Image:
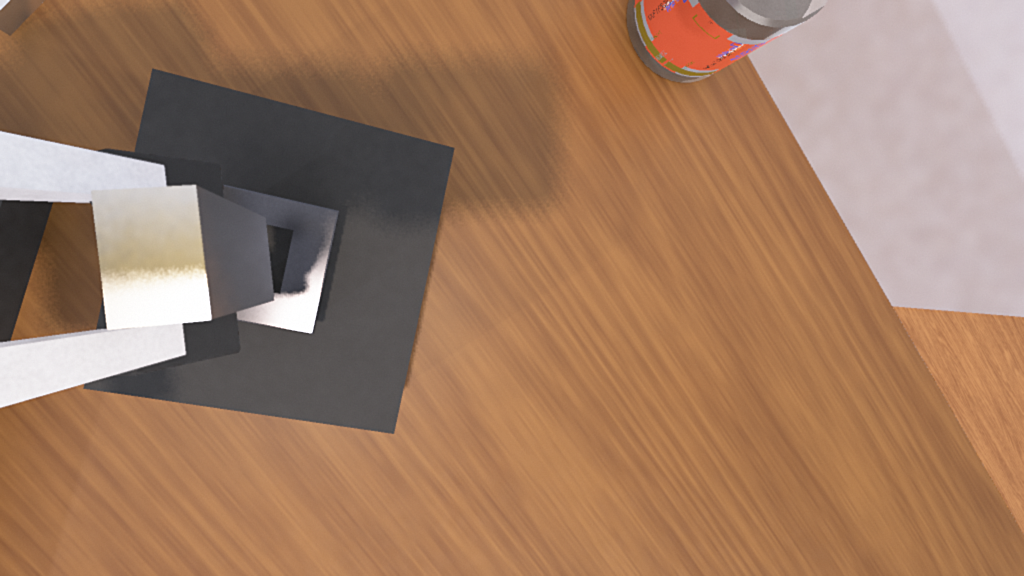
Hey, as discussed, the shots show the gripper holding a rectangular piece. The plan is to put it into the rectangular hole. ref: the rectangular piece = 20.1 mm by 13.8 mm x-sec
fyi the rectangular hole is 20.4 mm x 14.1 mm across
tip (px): [239, 261]
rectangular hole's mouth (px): [263, 257]
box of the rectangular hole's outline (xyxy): [232, 219, 293, 293]
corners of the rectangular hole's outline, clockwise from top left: [246, 219], [293, 230], [280, 293], [232, 284]
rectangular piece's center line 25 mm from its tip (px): [209, 259]
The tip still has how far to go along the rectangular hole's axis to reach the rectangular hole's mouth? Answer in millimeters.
Can't tell exactly when looking along the axis: about 27 to 48 mm. A look from the side would settle it.
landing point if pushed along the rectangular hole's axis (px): [272, 262]
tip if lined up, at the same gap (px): [227, 255]
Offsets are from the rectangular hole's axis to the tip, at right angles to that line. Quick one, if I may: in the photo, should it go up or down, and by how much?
Up, 2 mm
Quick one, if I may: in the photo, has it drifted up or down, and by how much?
Down, 2 mm
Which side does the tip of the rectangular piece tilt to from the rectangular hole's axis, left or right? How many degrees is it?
0.1 deg left
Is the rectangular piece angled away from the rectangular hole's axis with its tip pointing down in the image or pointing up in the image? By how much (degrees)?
0.6 deg down
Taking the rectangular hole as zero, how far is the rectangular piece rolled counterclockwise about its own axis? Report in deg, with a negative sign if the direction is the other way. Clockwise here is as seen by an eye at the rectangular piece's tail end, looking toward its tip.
17.1
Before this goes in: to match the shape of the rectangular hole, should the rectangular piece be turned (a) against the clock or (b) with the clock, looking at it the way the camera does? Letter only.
b
